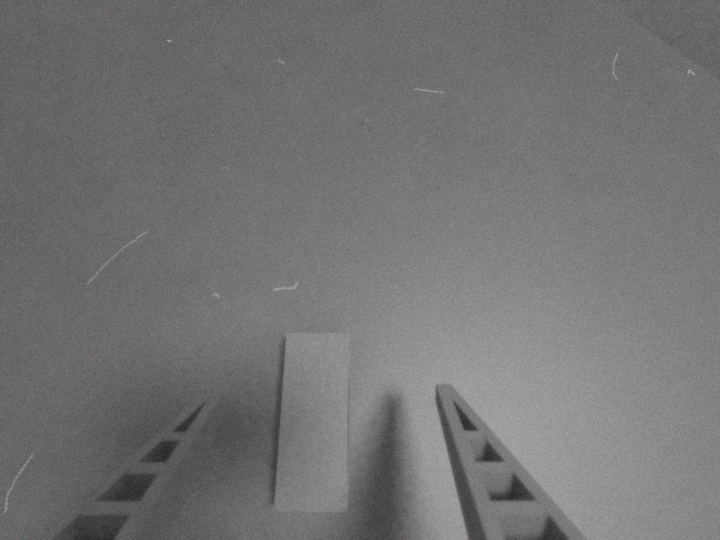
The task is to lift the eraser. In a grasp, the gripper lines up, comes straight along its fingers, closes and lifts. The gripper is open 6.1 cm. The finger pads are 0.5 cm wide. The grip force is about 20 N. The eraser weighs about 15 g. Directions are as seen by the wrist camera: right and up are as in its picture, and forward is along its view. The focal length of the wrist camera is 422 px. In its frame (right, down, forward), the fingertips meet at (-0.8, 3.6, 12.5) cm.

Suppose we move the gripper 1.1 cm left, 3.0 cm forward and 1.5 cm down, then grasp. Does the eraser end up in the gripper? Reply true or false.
true

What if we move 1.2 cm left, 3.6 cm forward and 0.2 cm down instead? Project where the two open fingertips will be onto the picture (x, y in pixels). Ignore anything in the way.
(227, 371) and (386, 370)

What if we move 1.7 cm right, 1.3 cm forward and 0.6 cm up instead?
(293, 361) and (481, 360)

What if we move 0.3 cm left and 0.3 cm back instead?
(215, 395) and (426, 394)

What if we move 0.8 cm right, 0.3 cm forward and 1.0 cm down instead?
(258, 423) and (460, 422)
